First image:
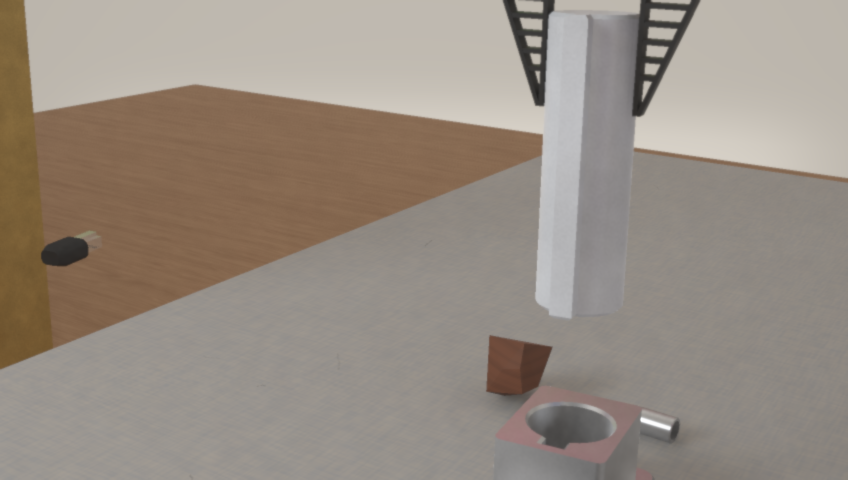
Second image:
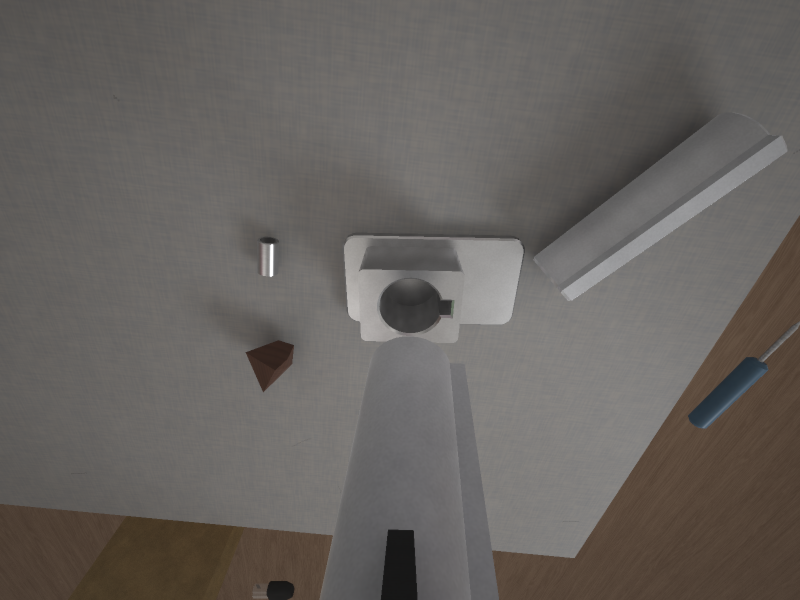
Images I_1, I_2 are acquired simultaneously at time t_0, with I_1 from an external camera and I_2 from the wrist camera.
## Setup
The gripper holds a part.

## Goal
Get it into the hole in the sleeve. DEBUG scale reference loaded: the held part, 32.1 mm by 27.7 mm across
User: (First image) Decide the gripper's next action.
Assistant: Swing the part's back end 2° to the near side, pivoting on its tip. Then slide it straight in.
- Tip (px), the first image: (578, 304)
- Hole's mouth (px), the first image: (570, 421)
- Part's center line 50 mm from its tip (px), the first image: (587, 149)
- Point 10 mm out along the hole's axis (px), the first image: (572, 394)
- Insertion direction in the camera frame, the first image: [-0.02, 0.95, 0.30]
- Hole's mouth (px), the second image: (410, 308)
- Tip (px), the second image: (409, 367)
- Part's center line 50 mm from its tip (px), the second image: (401, 514)
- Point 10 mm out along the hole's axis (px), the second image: (410, 319)
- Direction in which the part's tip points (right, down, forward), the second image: [0.06, -0.49, 0.87]
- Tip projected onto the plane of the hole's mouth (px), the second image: (410, 308)
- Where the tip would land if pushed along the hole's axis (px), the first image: (570, 421)
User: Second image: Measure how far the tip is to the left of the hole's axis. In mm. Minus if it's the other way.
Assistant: 0
